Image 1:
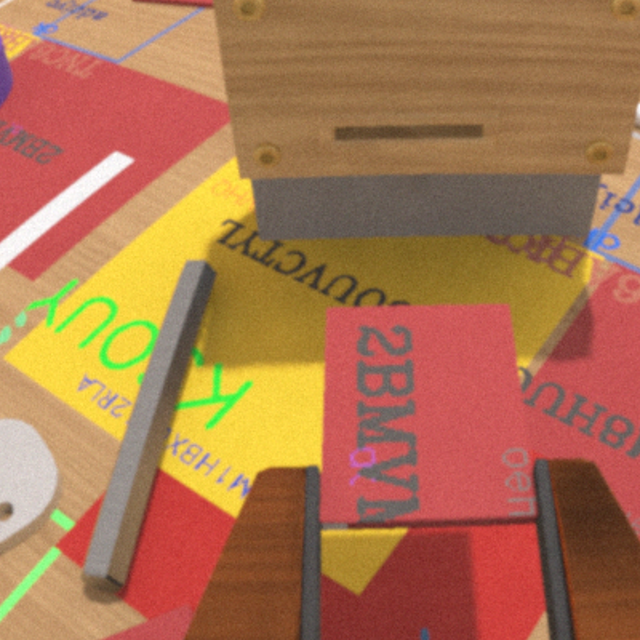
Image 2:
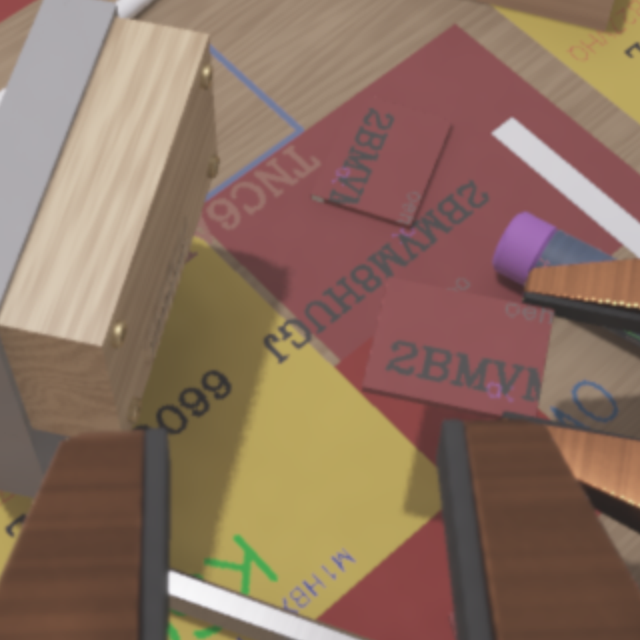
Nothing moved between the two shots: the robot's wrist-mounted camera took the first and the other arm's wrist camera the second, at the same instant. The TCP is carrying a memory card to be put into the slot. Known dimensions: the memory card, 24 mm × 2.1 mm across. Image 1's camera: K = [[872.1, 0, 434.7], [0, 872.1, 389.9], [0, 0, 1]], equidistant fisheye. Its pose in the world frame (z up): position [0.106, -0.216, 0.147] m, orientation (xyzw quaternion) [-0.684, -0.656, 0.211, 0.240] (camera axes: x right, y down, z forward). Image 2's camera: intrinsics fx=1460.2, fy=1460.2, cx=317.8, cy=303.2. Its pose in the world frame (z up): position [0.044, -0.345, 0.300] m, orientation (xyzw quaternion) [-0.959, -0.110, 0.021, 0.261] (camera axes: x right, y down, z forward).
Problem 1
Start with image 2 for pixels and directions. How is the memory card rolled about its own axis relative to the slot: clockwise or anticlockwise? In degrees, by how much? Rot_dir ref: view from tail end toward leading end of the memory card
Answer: 0 degrees

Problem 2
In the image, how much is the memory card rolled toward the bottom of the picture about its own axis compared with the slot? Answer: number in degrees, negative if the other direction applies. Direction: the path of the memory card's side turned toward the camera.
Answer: 0

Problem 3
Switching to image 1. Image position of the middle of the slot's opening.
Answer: (409, 134)

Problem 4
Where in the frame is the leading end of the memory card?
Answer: (418, 309)

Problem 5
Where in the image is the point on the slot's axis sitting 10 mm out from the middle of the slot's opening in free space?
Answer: (411, 171)

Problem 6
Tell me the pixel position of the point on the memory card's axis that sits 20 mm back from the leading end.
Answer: (424, 435)

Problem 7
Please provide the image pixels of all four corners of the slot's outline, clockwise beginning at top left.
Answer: (333, 128), (484, 126), (483, 140), (334, 142)

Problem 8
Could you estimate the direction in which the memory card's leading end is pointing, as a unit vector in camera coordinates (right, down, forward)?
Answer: [-0.05, -0.79, 0.60]

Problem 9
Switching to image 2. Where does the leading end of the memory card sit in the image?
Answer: (374, 333)

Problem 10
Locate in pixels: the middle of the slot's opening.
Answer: (170, 291)

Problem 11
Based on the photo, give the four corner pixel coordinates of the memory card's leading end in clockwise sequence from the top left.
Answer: (387, 276), (387, 282), (361, 391), (361, 386)

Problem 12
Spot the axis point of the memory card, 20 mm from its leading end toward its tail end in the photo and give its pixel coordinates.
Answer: (480, 354)

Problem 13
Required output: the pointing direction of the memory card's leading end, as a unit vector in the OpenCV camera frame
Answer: [-0.98, -0.20, 0.10]

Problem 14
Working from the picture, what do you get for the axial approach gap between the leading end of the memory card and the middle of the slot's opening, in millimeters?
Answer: 39 mm

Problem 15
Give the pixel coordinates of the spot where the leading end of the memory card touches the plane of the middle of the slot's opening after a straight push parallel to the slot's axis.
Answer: (170, 291)

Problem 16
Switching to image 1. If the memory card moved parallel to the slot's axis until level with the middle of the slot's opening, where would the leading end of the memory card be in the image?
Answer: (409, 133)

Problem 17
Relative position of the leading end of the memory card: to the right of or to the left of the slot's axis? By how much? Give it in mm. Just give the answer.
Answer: 0 mm

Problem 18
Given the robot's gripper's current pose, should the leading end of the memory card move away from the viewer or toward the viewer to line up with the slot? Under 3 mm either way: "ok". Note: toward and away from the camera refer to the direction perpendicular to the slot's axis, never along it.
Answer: ok
